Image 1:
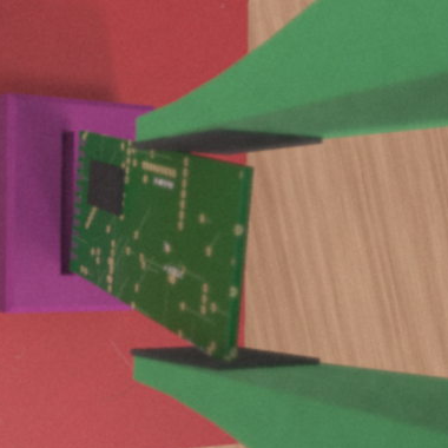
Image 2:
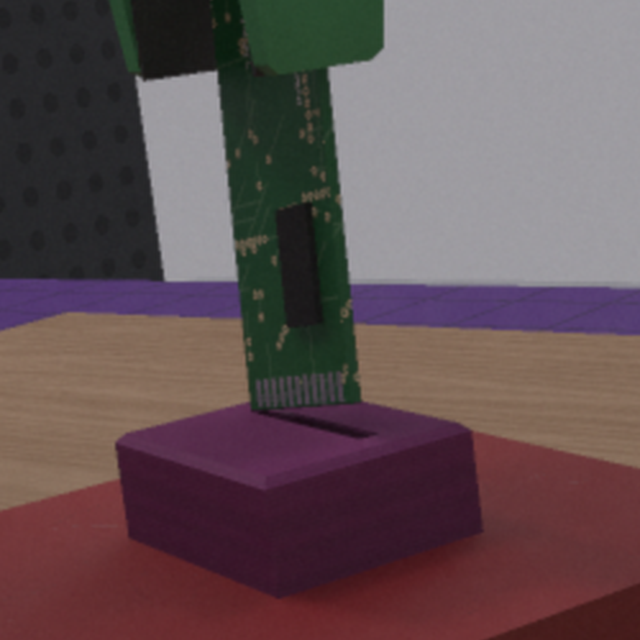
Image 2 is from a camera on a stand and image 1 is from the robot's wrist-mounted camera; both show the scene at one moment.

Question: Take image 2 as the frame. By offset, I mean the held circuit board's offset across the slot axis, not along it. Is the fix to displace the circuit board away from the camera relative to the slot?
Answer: Yes
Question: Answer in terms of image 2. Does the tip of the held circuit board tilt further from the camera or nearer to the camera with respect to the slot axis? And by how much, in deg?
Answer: nearer, 12°
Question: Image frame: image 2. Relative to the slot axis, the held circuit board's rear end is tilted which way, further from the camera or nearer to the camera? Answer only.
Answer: further
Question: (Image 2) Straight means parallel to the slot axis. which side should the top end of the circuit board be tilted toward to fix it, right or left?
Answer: left
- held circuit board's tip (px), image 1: (78, 200)
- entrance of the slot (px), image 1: (68, 202)
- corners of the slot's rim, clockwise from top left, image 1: (62, 129), (75, 130), (73, 273), (61, 274)
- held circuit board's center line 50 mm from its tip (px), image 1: (190, 246)
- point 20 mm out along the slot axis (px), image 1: (120, 198)
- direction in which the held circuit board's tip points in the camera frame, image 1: [-0.40, -0.17, 0.90]
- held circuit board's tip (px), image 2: (304, 407)
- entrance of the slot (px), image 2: (312, 422)
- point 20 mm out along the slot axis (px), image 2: (291, 265)
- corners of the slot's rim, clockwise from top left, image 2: (252, 411), (268, 407), (376, 434), (359, 438)
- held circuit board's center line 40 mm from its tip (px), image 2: (272, 89)
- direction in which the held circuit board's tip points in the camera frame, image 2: [0.10, 0.99, -0.02]
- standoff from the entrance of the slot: 2 mm
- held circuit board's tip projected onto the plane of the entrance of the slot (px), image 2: (306, 424)
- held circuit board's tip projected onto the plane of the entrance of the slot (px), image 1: (73, 201)
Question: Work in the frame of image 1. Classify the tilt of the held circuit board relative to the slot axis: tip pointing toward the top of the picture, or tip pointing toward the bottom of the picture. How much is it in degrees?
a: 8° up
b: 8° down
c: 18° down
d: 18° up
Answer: a
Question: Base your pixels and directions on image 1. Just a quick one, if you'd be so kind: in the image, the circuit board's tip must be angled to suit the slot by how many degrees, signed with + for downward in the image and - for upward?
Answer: +8°
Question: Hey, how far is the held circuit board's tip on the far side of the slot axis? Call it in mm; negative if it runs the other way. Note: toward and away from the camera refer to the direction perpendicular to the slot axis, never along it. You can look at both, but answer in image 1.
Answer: 1
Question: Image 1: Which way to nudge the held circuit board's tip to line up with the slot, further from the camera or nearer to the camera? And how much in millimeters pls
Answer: nearer, 1 mm
